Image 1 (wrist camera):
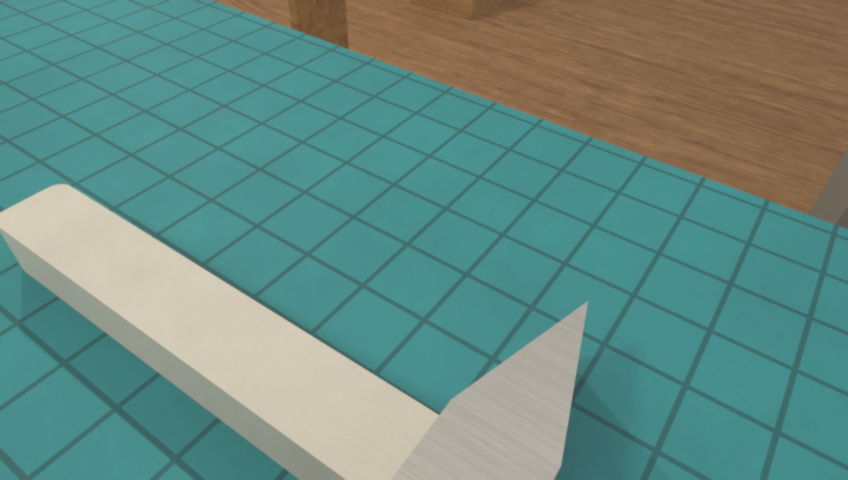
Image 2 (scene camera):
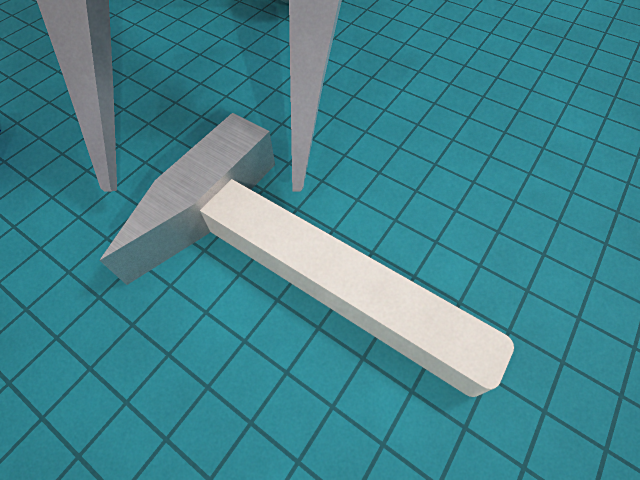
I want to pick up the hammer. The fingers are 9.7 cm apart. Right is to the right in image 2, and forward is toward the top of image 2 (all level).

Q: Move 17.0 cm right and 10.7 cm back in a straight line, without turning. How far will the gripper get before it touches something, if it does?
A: About 2.8 cm
